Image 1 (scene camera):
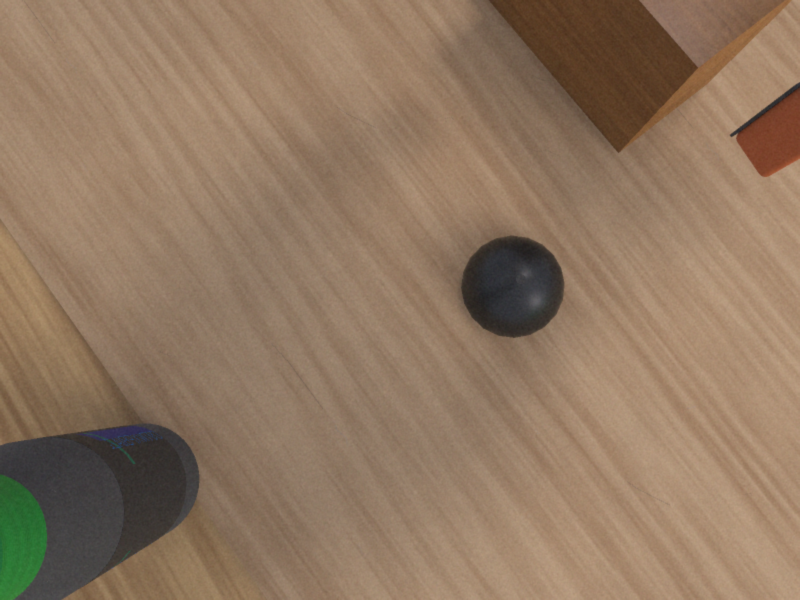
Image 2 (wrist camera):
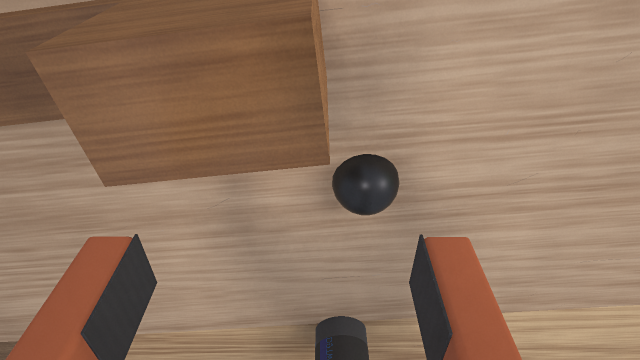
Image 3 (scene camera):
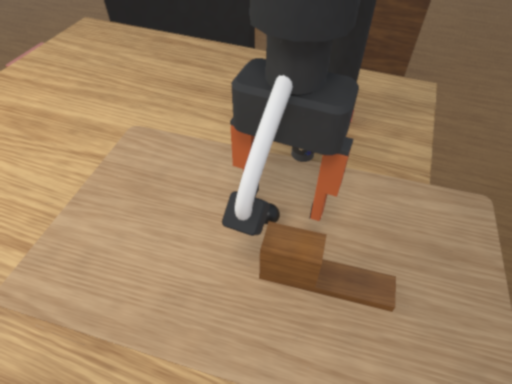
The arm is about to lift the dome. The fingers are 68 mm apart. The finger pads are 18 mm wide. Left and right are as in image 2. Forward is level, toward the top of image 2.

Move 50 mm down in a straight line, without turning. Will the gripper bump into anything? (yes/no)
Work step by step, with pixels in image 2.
Path of the gripper's tip: (281, 259) to (292, 153)
Height above the table: 96 mm to 46 mm
After 28 mm, a finger hits the stepped wooden block at (141, 182).
Answer: yes
